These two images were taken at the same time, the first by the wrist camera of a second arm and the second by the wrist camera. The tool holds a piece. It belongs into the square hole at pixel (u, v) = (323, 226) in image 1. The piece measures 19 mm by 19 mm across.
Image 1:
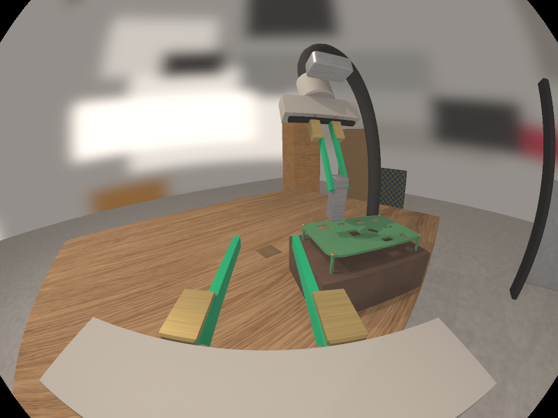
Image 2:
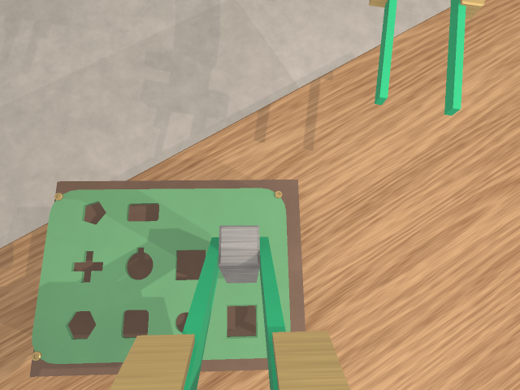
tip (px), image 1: (334, 218)
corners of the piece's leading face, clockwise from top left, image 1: (326, 216), (336, 215), (341, 220), (331, 221)
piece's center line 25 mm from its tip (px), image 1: (336, 202)
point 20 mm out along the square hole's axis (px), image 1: (324, 215)
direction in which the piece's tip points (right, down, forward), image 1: [-0.01, 0.91, 0.42]
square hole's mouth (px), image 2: (241, 321)
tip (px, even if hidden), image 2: (241, 268)
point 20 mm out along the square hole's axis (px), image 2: (240, 326)
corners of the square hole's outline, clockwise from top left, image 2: (226, 306), (255, 305), (256, 336), (226, 337)
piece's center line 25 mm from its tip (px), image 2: (240, 260)
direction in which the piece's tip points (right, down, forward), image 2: [-0.04, 0.39, 0.92]
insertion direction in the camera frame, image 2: [-0.03, 0.24, 0.97]
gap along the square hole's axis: 26.4 mm
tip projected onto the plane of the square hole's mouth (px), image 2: (242, 268)
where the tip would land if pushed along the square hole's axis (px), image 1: (333, 234)

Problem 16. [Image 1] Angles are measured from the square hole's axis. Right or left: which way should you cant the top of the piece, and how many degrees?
Left, 4 degrees

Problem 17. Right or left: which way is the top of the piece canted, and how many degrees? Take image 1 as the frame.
Right, 4 degrees

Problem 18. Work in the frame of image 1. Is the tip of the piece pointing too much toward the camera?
No

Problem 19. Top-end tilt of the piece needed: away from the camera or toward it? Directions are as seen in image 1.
The top end needs tilting 8° away from the camera.

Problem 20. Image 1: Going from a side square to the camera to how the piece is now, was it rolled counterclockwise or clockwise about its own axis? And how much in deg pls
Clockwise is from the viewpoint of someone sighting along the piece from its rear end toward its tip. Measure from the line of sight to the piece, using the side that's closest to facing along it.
Unclear from this view: probably between 12 deg counterclockwise and 50 deg counterclockwise. A closer look or another angle would help.

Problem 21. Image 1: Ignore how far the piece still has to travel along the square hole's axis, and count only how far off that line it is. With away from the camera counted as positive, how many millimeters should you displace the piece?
32.7 mm

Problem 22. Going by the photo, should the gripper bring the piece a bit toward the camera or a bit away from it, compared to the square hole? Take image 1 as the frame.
A bit away from the camera, 32.7 mm.

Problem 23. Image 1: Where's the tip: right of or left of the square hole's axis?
right

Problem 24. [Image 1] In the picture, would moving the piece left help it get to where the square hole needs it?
Yes
